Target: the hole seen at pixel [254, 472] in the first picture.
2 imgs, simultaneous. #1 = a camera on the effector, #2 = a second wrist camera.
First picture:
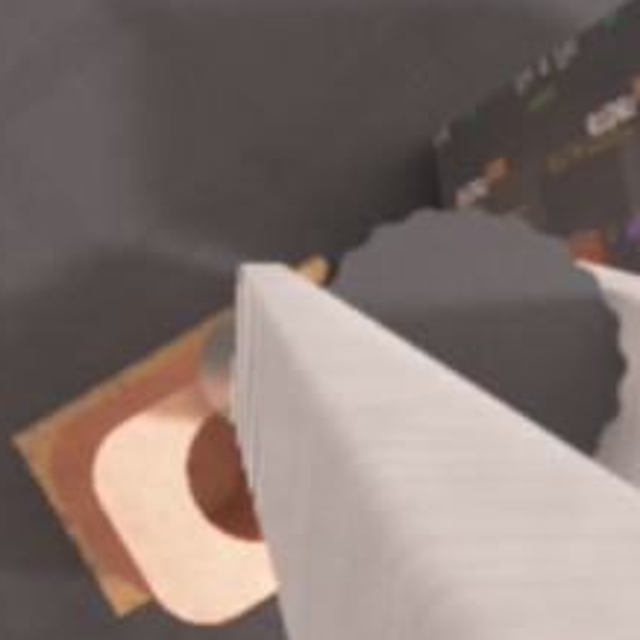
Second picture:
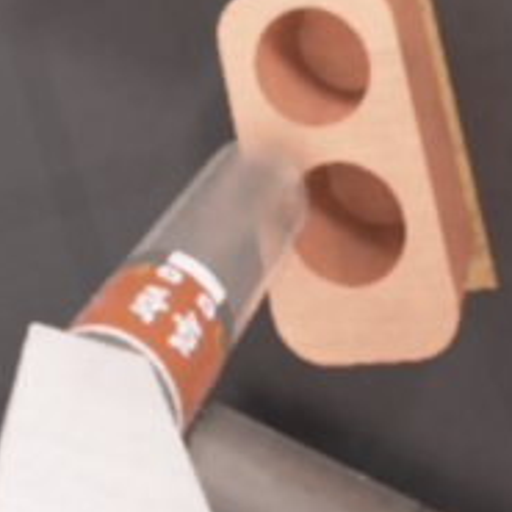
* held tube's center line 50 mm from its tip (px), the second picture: [176, 305]
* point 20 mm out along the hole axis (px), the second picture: [327, 251]
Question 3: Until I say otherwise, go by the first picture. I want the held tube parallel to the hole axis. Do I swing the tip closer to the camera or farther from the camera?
closer
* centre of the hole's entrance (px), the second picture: [344, 223]
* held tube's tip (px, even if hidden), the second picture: [256, 191]
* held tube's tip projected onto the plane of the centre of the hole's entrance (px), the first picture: [250, 369]
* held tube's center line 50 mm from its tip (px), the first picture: [325, 363]
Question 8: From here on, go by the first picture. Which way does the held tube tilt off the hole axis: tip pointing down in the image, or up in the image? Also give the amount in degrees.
up, 1 degree
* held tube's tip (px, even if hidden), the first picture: [261, 369]
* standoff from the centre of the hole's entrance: 6 mm
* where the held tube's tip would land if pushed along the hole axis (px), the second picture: [263, 184]
